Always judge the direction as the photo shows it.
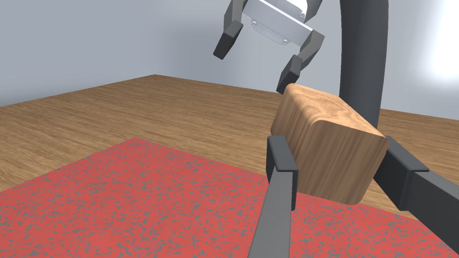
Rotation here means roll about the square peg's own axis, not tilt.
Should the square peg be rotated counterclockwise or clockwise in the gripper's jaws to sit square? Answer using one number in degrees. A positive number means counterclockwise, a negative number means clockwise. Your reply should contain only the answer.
+16

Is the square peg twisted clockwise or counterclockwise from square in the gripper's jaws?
clockwise

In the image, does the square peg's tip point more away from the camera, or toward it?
away
